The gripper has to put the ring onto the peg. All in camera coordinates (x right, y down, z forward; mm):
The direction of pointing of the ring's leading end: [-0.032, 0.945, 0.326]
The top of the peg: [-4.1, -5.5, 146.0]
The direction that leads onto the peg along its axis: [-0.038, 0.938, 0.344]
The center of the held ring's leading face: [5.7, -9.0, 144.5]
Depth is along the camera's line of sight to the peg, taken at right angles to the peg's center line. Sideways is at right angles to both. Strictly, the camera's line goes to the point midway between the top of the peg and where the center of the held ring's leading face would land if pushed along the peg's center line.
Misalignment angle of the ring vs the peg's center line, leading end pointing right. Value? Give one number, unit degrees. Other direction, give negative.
0
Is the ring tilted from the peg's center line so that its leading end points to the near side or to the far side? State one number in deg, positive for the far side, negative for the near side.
-1
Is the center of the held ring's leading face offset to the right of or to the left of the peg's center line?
right
